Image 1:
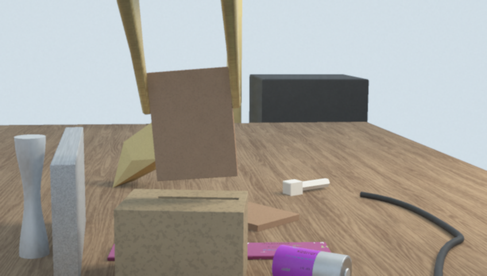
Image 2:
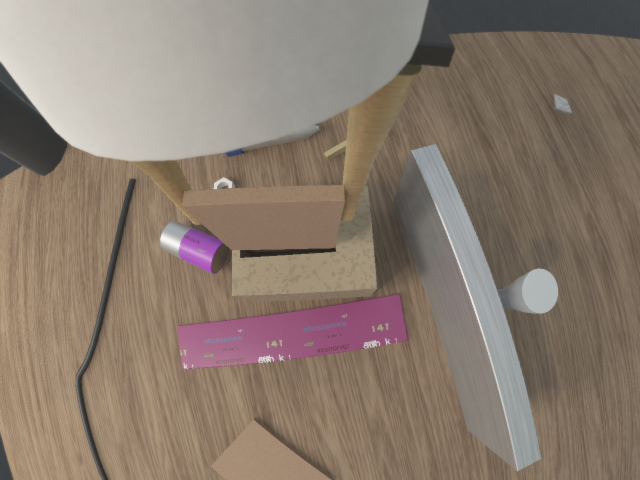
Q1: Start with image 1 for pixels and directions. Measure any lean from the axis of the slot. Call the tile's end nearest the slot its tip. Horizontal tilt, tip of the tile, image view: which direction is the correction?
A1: Left

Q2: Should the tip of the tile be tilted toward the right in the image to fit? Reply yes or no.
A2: no

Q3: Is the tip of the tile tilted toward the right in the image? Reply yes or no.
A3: yes
